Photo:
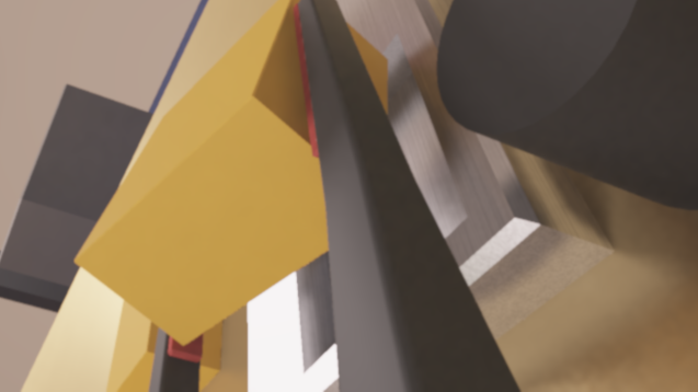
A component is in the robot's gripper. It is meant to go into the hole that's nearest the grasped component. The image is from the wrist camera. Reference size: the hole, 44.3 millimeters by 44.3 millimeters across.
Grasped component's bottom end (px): (293, 192)
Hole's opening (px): (352, 195)
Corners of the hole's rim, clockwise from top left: (397, 33), (467, 216), (303, 374), (288, 182)
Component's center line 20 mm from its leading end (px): (203, 117)
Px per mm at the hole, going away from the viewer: 2.7
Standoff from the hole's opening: 12.1 mm
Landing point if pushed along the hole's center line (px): (356, 213)
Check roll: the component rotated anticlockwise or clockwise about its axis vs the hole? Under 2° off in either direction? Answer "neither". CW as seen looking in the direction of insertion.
neither
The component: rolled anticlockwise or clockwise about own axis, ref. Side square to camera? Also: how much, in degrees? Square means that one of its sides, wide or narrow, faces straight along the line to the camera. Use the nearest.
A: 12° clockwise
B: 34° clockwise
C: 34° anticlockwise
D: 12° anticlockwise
B
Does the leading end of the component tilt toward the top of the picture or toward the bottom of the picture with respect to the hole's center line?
Down
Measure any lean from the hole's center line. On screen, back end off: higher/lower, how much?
Higher, 20°
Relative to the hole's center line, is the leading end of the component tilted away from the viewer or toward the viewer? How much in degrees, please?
Toward, 1°
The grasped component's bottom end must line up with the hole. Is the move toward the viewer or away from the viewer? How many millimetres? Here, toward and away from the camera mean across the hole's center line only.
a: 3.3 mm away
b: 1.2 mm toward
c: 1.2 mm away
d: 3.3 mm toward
a
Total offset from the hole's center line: 4.4 mm
